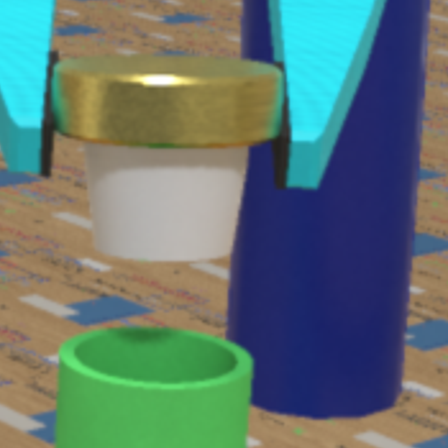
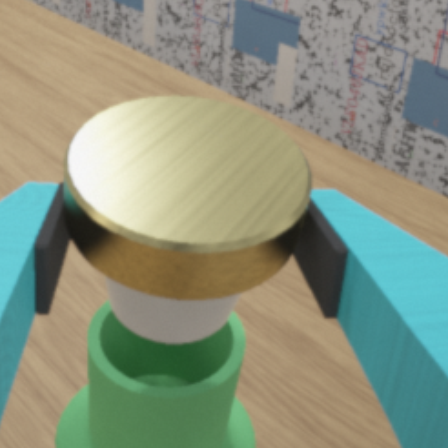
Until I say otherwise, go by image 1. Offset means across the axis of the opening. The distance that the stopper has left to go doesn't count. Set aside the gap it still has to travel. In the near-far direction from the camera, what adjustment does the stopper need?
Move it nearer the camera.

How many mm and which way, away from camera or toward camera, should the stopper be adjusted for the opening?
5.9 mm toward the camera.

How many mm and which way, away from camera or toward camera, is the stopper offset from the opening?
5.9 mm away from the camera.

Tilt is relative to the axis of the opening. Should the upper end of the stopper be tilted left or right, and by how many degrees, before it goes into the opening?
Right, 2 degrees

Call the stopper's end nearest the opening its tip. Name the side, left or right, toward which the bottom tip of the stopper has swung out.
right

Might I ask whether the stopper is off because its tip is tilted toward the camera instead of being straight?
Yes

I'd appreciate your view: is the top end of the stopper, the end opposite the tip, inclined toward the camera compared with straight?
No

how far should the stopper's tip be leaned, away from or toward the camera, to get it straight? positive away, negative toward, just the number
+5°
